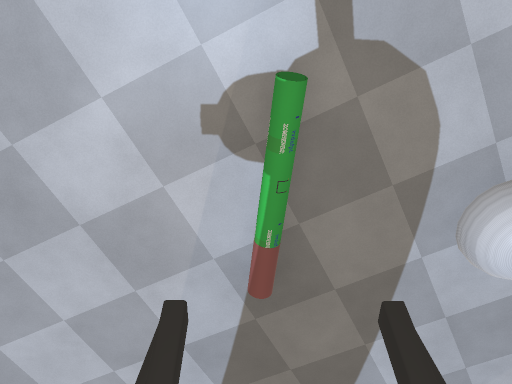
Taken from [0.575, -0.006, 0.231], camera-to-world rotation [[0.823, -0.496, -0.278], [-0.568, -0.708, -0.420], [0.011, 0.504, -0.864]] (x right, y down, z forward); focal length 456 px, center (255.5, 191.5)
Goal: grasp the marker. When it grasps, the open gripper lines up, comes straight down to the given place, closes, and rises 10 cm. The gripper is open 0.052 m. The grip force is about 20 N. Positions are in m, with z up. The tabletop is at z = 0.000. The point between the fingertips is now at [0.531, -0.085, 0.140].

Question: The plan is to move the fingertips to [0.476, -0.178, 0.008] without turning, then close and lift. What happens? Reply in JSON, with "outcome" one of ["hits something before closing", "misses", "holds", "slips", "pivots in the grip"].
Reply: {"outcome": "holds"}

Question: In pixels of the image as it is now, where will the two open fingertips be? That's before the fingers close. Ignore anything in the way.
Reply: [236, 283] and [317, 284]

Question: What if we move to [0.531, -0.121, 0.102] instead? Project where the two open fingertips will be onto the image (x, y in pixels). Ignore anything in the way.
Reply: [260, 294] and [397, 294]

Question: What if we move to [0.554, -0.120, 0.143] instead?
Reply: [326, 358] and [507, 358]
